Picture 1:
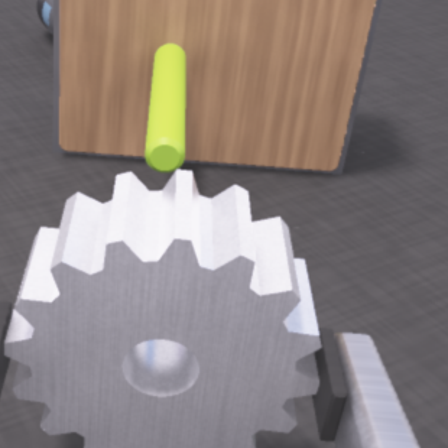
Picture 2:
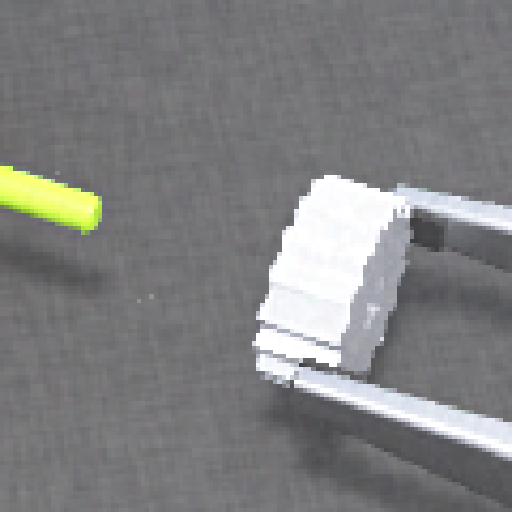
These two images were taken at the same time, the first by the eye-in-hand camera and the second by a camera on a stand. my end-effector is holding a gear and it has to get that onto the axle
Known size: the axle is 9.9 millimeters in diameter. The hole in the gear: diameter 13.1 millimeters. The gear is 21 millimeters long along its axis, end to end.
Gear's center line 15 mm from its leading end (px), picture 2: (351, 294)
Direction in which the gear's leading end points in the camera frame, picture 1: [0.08, -0.56, 0.82]
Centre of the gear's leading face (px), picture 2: (296, 276)
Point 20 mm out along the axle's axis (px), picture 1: (162, 198)
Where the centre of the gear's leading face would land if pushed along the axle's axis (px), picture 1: (170, 157)
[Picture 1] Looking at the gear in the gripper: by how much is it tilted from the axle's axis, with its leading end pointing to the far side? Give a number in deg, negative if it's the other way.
0
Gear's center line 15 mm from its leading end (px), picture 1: (161, 344)
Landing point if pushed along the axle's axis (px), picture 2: (98, 212)
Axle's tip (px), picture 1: (164, 157)
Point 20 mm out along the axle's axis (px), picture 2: (166, 239)
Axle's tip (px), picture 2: (96, 216)
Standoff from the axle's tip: 55.1 mm
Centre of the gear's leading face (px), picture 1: (164, 292)
